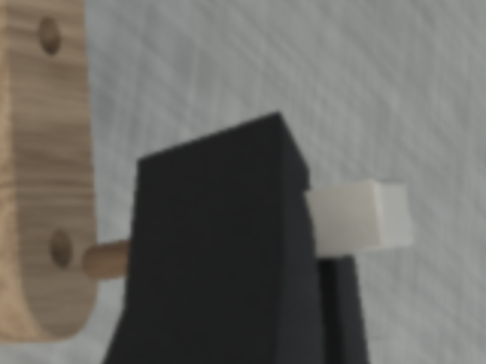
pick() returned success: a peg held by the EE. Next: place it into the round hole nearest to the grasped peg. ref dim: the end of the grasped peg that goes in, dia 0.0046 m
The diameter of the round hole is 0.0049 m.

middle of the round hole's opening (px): [61, 248]
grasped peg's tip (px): [85, 265]
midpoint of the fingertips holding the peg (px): [250, 211]
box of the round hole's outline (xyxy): [49, 229, 73, 267]
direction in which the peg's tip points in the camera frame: [-0.81, 0.14, 0.57]
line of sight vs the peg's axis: 51 degrees
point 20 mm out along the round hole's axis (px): [201, 236]
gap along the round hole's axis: 0.17 cm
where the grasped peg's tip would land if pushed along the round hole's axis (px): [74, 265]
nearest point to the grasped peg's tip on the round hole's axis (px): [72, 247]

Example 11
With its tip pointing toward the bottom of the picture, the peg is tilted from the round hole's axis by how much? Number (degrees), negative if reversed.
+4

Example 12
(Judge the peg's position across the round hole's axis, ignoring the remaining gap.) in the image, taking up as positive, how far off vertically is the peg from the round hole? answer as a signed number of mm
-2.3 mm

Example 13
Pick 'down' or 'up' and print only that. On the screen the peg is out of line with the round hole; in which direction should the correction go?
up

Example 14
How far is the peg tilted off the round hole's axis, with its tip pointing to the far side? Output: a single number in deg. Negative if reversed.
+5

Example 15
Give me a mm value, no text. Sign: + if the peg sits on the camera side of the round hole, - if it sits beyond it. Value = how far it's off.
-2.5

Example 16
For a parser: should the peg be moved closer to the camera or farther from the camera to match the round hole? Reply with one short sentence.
It should be moved closer to the camera.
